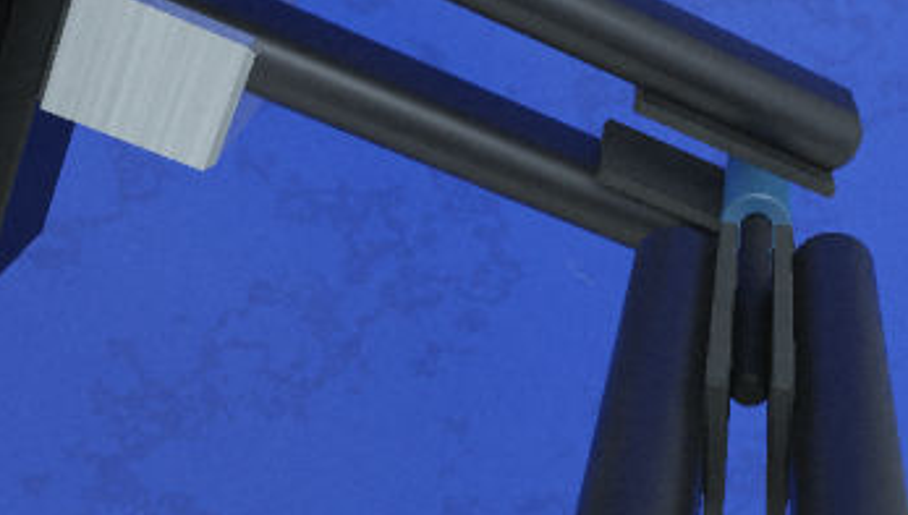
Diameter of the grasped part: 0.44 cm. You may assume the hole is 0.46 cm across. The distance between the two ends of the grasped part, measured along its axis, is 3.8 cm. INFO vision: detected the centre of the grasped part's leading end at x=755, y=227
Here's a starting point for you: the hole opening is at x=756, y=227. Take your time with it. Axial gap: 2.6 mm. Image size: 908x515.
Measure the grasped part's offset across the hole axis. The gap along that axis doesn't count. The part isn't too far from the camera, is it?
No, it isn't.
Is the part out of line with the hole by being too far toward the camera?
Yes
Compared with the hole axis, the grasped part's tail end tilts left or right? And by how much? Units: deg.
0°
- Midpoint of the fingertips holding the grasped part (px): x=753, y=285
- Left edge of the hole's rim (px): x=740, y=226
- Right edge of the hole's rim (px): x=772, y=227
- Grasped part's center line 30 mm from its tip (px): x=750, y=350
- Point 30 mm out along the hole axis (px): x=751, y=347
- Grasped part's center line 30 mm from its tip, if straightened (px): x=750, y=350
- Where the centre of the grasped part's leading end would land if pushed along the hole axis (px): x=756, y=218
